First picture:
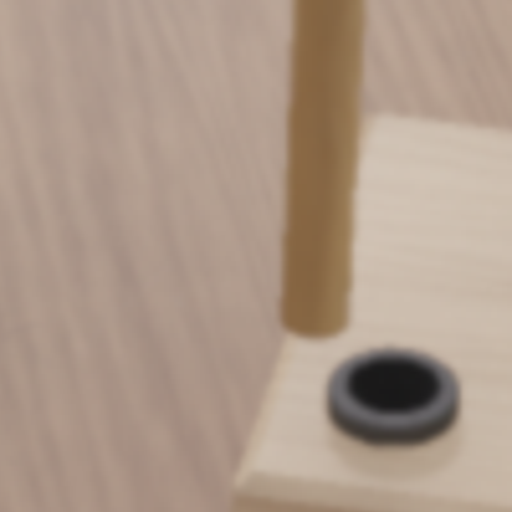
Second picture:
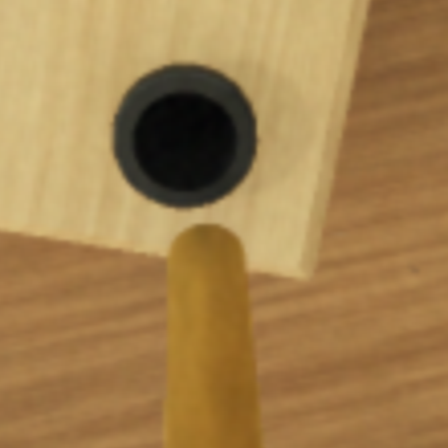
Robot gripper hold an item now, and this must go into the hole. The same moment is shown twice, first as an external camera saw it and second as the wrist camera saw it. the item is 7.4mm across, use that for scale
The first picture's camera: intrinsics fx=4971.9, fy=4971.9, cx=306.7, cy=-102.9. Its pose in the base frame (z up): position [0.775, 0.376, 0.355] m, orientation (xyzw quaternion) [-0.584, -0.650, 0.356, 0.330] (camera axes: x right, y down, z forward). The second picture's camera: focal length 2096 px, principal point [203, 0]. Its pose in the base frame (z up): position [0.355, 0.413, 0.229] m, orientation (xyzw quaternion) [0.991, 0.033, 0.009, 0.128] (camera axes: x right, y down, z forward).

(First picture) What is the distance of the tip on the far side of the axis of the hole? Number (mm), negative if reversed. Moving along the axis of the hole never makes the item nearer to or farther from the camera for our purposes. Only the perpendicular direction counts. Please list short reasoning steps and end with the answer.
The first picture: tip at [315, 318], hole at [393, 385]
The second picture: tip at [206, 260], hole at [184, 141]
Let g be the gap along the axis, d the offset away from the first picture's camera, and s the offset to the right in the first picture
s ≈ -8.4 mm
In the first picture it looks 6.6 mm out along the axis: 0.79 g + 0.61 d + 0.01 s = 6.6
In the second picture it looks 2.1 mm across the axis (right is positive): -1.0 d - 0.01 s = 2.1
Solving: g = 10.0 mm, d = -2.0 mm
Answer: -2.0

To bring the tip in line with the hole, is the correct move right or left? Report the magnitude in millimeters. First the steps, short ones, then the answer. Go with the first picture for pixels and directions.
Tip at [315, 318], hole at [393, 385]
Gap along the axis ≈ 9.9 mm
Pushed straight in, it lands at [313, 394]
Its miss has a component of 79.6 px left
Scale that way ≈ 9.53 px/mm
Offset = 79.6 / 9.53 = 8.4 mm
Answer: Right, 8.4 mm
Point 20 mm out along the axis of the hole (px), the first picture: [397, 230]
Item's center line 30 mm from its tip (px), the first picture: [325, 79]
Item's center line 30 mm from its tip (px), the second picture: [212, 393]
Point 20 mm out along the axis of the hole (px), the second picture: [184, 214]
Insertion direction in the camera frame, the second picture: [-0.01, -0.26, 0.97]
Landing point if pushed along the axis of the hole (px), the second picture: [205, 222]

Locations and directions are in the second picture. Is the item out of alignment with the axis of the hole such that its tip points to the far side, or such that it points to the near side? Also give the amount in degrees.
Far side, 1°
